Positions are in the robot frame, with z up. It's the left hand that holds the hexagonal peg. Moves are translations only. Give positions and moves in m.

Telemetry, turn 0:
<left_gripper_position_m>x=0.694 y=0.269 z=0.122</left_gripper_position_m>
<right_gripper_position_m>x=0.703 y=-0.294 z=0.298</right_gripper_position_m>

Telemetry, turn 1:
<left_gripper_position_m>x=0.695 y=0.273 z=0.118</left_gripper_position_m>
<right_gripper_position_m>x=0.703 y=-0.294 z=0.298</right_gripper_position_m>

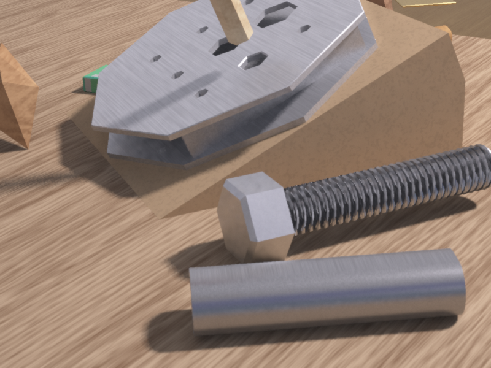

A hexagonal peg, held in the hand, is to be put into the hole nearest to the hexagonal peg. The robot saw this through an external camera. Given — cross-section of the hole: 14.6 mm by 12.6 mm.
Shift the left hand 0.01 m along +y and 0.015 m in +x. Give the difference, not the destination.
x=0.015 y=0.010 z=0.000
